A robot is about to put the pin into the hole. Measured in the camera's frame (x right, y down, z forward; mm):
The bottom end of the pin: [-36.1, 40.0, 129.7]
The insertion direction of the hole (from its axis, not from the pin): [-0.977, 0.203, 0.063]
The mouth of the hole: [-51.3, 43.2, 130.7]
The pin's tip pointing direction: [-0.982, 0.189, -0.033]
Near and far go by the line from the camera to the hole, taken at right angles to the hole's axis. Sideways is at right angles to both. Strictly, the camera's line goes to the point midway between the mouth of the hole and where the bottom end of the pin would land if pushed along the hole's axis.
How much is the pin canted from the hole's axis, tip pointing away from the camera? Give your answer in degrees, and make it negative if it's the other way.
-6
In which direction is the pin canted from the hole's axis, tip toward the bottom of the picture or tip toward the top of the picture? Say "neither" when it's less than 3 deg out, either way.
neither
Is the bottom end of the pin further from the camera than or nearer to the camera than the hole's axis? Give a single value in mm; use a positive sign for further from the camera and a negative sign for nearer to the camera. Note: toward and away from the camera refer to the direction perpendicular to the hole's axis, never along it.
0.0
